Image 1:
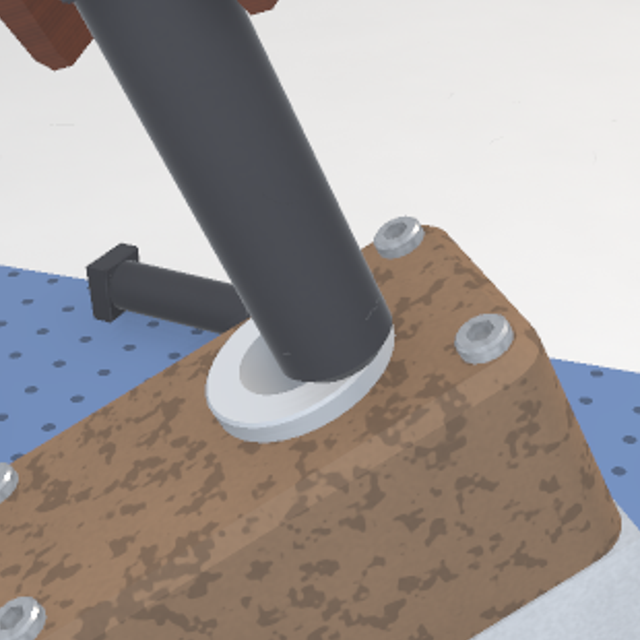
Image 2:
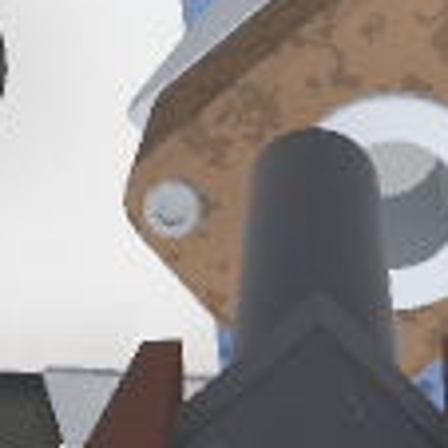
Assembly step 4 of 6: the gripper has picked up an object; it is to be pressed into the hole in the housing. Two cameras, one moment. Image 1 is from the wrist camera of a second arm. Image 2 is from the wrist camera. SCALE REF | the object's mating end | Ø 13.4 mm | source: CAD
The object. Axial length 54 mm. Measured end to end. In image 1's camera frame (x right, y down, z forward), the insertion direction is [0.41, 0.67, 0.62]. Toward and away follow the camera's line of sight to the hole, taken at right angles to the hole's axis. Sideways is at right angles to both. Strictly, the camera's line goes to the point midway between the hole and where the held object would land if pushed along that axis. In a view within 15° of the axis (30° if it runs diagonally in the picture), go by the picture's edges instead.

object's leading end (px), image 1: [342, 354]
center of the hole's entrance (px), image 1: [292, 351]
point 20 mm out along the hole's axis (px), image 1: [207, 215]
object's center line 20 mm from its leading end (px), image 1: [263, 203]
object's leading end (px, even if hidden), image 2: [313, 182]
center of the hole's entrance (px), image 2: [394, 205]
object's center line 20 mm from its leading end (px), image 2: [313, 265]
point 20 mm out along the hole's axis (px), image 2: [407, 277]
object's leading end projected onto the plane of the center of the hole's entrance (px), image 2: [313, 179]
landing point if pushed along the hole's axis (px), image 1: [347, 362]
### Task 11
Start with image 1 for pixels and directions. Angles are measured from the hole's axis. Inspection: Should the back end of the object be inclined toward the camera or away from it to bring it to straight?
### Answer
The back end should be inclined 2° toward the camera.
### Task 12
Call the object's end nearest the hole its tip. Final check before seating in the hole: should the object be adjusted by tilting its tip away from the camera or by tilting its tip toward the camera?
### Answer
It should be adjusted by tilting its tip 2° away from the camera.
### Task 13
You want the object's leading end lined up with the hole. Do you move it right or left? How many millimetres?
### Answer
4.6 mm left
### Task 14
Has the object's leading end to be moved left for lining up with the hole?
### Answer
yes
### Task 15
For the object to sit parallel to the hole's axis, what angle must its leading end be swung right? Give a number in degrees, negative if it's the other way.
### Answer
3
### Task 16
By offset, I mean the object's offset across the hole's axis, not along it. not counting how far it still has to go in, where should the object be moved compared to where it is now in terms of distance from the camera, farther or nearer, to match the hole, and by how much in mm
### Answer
farther, 7.5 mm
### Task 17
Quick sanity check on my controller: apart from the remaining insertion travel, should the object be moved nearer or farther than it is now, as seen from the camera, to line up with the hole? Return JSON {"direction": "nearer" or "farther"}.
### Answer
{"direction": "farther"}
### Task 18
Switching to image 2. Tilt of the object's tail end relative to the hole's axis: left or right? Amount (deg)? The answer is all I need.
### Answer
1° left
